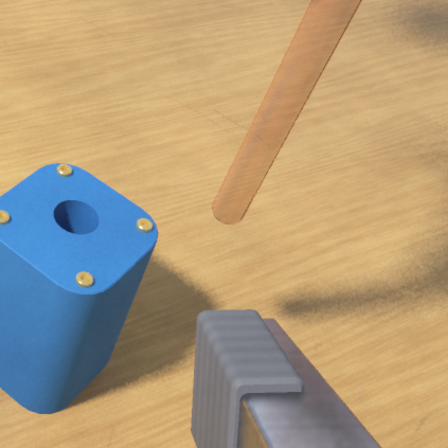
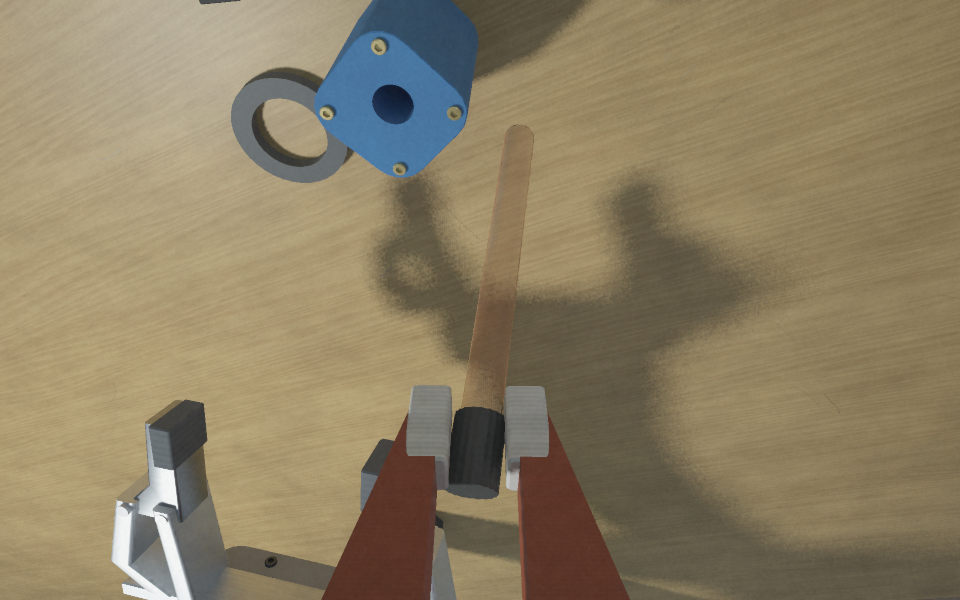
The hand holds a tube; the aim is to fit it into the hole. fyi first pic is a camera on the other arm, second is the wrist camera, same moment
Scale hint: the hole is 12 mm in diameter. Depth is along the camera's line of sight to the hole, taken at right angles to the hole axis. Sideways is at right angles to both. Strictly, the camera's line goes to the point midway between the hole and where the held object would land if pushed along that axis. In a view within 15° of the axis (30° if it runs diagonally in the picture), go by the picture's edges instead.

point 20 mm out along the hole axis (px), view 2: (380, 141)
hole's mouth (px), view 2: (393, 104)
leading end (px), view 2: (519, 135)
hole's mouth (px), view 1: (76, 216)
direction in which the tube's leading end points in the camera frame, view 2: [0.13, -0.83, 0.55]

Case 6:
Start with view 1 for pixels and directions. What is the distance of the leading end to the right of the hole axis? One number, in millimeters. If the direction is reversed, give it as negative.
+35

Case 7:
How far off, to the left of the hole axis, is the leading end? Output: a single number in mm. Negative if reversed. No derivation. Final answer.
-35
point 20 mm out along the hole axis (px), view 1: (93, 160)
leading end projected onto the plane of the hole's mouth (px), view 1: (215, 236)
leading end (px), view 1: (226, 212)
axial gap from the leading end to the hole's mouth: 9 mm
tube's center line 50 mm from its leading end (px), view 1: (296, 78)

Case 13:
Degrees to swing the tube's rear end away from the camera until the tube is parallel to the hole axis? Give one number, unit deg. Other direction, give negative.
+11

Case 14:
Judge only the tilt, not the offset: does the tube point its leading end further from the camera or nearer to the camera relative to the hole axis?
further
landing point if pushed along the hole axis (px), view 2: (520, 119)
